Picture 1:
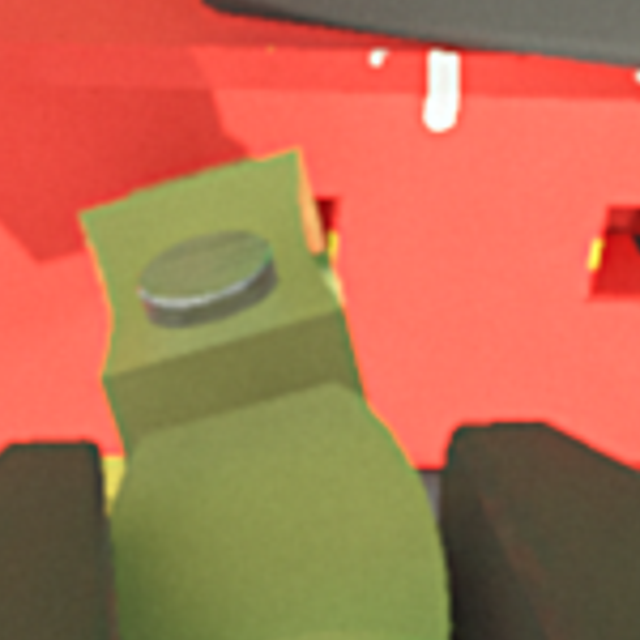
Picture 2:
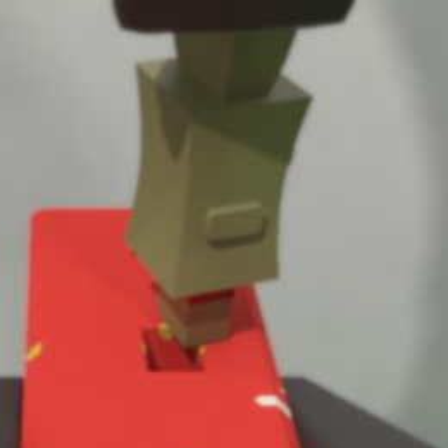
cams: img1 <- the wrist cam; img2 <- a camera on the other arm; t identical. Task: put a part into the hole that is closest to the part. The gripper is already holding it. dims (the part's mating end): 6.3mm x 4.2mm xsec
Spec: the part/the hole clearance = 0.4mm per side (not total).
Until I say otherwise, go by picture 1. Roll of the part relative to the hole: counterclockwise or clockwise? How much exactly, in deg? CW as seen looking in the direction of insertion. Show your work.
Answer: Across its tip, its midline runs from (138, 227) to (264, 190)
Matched to the hole, that would run from (136, 207) to (265, 210)
So it's rolled about 19° counterclockwise
Answer: counterclockwise, 19 degrees

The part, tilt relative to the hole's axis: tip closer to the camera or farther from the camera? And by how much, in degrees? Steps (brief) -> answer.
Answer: If it were straight, the part would be seen about 27° from end-on
It's seen about 26° from end-on
Its tail end leans 27 - 26 = 1° closer to the camera, so its tip points farther from the camera
Answer: farther, 1 degree

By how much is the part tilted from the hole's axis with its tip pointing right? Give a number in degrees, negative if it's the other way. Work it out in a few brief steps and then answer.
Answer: Tip at (200, 209)
30 mm back along its center line: (270, 545)
If it were straight, that would be at (258, 553)
The difference has a component of 13.2 px right
At about 25.74 px/mm, that's 13.2 / 25.74 = 0.5 mm
Its tail end leans asin(0.5 / 30) = 1° that way, so its tip points left
Answer: -1

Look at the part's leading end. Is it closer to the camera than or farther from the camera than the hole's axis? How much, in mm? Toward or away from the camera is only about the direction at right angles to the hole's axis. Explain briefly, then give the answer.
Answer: Picture 1: tip at (200, 209), hole at (259, 243)
Picture 2: tip at (190, 326), hole at (173, 347)
Let g be the gap along the axis, d the offset away from picture 1's camera, and s the offset to the right in picture 1
s ≈ -2.5 mm
In picture 1 it looks -2.2 mm out along the axis: 0.46 g + 0.89 d + 0.02 s = -2.2
In picture 2 it looks 2.0 mm out along the axis: 0.83 g - 0.22 d - 0.51 s = 2.0
Solving: g = 0.2 mm, d = -2.5 mm
Answer: closer, 2.5 mm

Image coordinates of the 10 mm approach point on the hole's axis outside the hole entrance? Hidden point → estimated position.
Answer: (279, 343)

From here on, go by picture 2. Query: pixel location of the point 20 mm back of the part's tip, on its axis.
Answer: (217, 109)

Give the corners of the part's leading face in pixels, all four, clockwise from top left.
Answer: (156, 312), (196, 304), (226, 341), (184, 349)

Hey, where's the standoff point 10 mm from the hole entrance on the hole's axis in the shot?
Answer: (182, 246)

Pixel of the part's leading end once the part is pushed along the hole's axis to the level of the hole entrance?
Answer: (190, 328)

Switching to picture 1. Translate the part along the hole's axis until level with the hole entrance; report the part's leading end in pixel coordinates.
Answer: (200, 207)
